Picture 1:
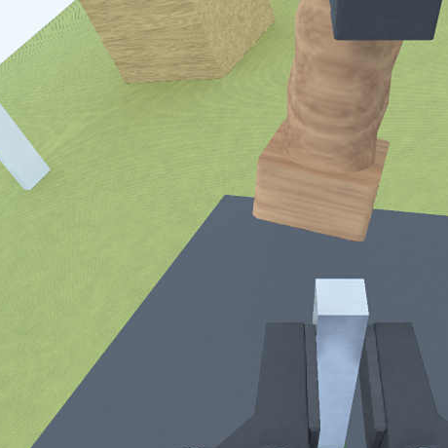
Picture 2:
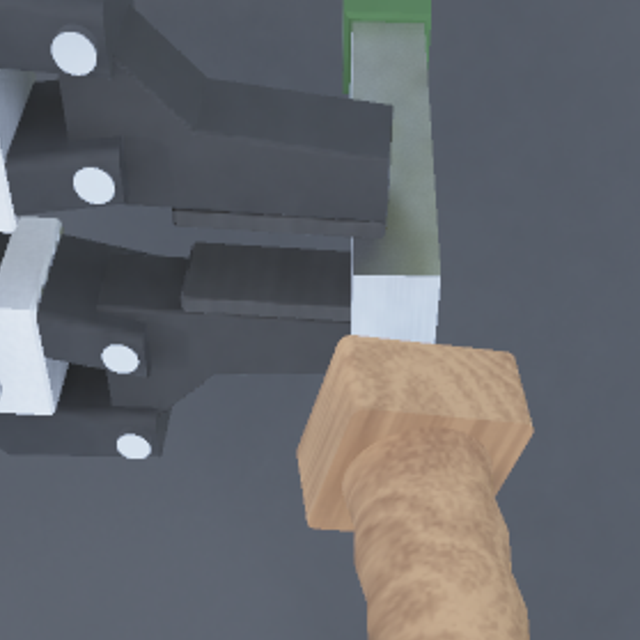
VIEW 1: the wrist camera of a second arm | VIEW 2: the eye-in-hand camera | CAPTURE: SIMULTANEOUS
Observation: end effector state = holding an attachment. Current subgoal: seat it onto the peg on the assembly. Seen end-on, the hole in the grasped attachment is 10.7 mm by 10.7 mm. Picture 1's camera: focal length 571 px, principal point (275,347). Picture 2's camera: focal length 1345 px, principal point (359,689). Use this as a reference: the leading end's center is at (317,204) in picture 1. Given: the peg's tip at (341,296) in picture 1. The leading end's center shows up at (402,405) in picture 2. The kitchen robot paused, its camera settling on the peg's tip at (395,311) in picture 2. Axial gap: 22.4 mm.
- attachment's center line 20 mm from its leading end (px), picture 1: (340,81)
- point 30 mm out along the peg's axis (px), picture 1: (358,164)
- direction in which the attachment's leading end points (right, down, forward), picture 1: [-0.11, 0.73, 0.68]
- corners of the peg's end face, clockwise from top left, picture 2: (353,274), (440,276), (434,345), (351,344)
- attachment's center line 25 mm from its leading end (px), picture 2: (443,610)
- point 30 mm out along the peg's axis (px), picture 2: (401,500)
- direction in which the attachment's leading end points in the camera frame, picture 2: [-0.14, -0.87, 0.48]
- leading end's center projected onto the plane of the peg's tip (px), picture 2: (397,267)
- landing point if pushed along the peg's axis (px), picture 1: (311,296)
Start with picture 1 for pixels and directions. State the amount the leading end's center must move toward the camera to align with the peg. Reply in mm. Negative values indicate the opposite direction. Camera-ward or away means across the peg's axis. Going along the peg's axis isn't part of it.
-0.8
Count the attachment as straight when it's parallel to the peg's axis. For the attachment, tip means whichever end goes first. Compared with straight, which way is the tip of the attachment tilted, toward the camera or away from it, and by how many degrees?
Toward the camera, 8.6°
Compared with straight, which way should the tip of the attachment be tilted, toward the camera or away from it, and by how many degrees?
Away from the camera, 8.6°
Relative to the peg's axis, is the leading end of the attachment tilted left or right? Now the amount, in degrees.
left, 5.4°
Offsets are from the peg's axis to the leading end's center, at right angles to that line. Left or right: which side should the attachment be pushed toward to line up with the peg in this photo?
right
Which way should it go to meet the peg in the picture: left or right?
Right
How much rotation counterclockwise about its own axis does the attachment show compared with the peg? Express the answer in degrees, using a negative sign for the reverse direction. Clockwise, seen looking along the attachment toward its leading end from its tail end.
-14.8
